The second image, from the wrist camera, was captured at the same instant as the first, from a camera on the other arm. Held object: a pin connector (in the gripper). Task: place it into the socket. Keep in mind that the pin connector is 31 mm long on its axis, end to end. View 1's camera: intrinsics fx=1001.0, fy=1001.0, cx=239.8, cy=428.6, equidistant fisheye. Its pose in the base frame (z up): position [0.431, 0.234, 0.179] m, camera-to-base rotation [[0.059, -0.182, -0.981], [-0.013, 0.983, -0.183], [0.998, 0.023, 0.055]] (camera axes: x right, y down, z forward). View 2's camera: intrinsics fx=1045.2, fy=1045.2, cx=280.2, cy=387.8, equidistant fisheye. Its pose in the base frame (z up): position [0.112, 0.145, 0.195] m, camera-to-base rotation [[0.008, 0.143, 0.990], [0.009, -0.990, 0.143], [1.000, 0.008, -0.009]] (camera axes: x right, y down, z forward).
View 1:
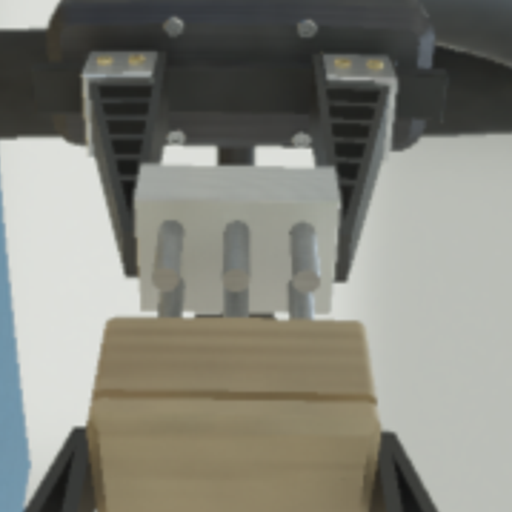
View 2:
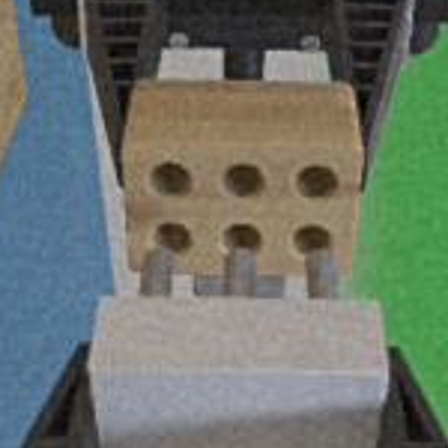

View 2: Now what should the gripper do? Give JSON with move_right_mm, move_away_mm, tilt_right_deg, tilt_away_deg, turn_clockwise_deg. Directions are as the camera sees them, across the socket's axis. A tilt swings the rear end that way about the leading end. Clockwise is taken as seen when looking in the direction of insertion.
{"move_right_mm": 0.0, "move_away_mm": 0.0, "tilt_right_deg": 0, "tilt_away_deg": 0, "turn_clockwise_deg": 0}

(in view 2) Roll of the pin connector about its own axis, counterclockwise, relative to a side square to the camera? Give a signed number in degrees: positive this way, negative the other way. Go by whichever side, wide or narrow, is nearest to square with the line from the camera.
0.0
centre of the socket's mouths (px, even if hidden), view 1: (234, 387)
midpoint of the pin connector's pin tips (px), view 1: (235, 309)
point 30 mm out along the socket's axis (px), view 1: (236, 282)
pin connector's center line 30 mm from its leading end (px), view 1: (237, 223)
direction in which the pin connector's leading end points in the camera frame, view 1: [-0.01, 0.66, -0.75]
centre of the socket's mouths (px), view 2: (241, 212)
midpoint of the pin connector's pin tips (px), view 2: (239, 292)
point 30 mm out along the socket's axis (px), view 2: (239, 329)
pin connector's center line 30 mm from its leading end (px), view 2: (237, 436)
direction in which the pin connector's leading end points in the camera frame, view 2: [-0.02, -0.70, 0.72]
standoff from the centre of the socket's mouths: 21.3 mm
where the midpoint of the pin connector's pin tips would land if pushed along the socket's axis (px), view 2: (241, 212)
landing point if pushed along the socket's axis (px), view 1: (234, 387)
